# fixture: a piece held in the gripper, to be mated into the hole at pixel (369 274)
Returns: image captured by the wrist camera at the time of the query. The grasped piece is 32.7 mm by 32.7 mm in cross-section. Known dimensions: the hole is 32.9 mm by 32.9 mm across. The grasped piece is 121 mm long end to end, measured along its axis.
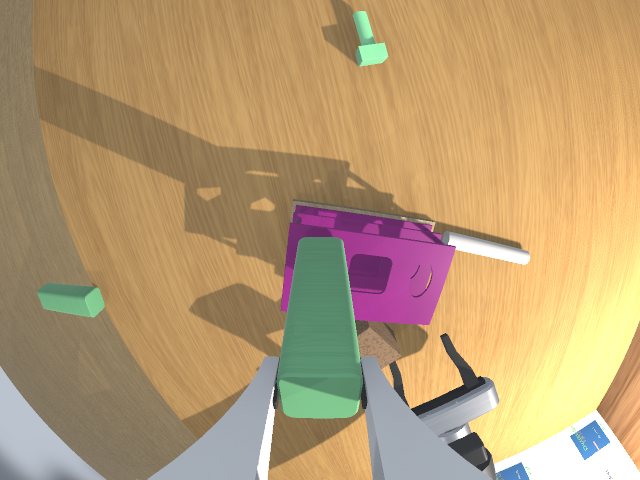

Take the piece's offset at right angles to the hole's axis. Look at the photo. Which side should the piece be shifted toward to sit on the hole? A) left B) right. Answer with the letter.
B
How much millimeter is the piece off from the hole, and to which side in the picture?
33.2 mm to the left
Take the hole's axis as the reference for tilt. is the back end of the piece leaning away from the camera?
yes
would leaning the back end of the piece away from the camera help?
no
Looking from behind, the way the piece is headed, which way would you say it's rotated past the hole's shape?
Counterclockwise.
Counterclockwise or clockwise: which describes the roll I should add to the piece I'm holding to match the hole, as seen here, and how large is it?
Clockwise, 8°.
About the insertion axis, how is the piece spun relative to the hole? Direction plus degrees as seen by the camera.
CCW 8°
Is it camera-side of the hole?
Yes.
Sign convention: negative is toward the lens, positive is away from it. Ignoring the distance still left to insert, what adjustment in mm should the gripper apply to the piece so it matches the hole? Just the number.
24.1
